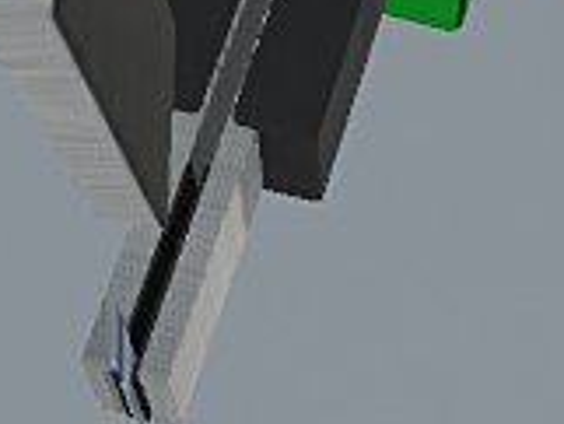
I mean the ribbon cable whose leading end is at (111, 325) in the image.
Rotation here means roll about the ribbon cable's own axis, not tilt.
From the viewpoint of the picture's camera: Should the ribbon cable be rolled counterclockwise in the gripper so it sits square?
No

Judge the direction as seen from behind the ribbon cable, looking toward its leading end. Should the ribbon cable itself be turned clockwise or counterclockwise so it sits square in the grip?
Counterclockwise
